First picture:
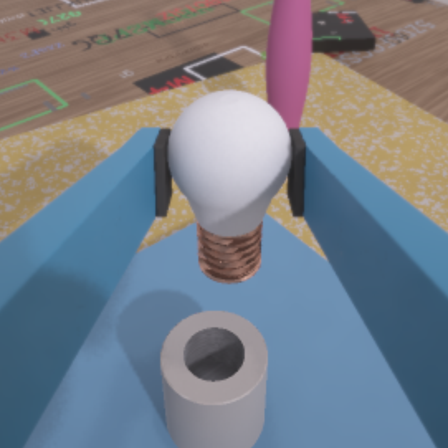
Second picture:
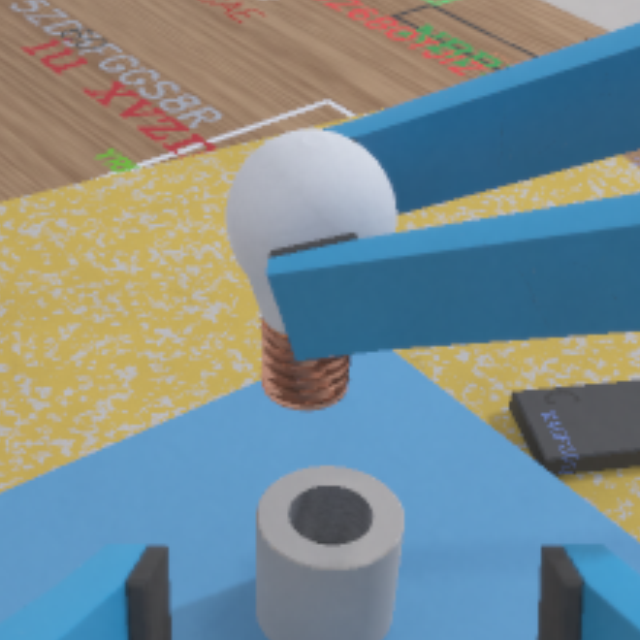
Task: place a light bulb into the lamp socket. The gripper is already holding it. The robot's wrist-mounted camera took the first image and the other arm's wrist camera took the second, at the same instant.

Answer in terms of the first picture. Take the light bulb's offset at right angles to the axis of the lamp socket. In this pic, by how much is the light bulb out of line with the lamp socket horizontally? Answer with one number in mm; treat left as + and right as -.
-4.4 mm
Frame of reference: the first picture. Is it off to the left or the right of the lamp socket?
right
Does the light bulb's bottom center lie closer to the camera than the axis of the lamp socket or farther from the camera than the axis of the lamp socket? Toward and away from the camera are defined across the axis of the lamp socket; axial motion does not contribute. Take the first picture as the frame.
Farther
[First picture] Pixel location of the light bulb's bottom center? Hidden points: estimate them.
[229, 261]
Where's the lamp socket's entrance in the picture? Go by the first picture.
[214, 353]
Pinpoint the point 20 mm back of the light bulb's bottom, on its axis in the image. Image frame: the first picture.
[229, 203]
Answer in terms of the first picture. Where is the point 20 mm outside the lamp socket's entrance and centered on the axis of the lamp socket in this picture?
[213, 305]
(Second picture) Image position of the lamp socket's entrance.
[330, 514]
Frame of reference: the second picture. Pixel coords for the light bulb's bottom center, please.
[304, 385]
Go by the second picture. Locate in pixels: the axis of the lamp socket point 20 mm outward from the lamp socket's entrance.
[335, 440]
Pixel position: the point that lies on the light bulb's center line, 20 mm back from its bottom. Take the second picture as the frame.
[308, 296]
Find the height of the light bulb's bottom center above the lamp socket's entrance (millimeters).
29.8
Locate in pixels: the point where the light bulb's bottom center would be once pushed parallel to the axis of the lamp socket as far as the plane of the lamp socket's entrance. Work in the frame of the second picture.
[300, 498]
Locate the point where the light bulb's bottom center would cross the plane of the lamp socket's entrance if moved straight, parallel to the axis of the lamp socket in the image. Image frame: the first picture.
[229, 334]
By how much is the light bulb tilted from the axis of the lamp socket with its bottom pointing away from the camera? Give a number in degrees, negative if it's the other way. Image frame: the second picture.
0.0
